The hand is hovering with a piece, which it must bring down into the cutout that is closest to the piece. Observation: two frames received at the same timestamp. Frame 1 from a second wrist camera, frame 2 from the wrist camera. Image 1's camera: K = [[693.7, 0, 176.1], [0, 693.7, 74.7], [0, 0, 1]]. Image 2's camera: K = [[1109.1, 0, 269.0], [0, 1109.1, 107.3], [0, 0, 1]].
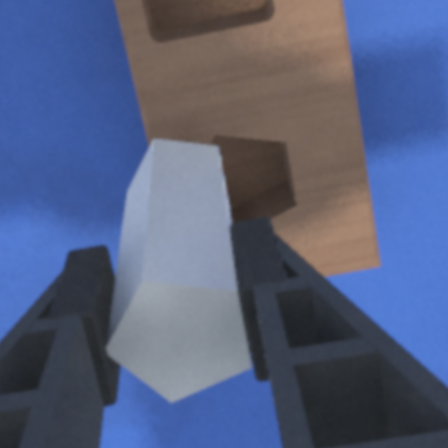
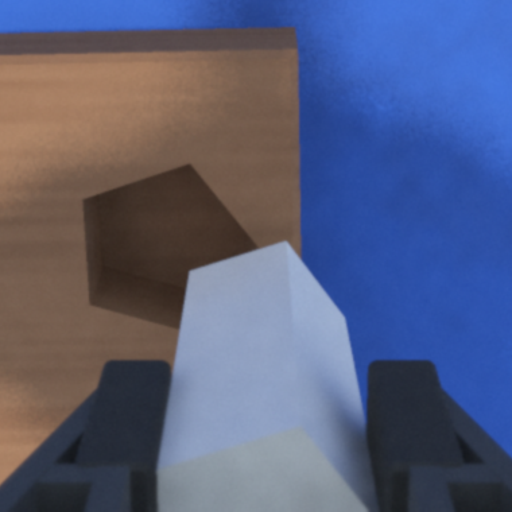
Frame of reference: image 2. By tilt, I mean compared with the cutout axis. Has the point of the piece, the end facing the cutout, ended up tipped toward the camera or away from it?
Away from it
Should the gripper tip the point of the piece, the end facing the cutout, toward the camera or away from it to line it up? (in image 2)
Toward the camera
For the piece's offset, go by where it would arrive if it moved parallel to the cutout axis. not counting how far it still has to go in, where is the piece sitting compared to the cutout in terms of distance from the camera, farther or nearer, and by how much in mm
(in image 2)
farther, 4.4 mm
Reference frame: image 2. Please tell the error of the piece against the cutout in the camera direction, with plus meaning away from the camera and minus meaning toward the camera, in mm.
+4.4 mm
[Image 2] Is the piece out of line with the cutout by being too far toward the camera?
No
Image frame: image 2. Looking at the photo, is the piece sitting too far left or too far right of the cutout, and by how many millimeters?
Too far right, 13.3 mm
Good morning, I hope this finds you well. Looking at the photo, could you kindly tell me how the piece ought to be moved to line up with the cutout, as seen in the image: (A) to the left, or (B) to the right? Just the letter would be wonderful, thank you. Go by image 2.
A
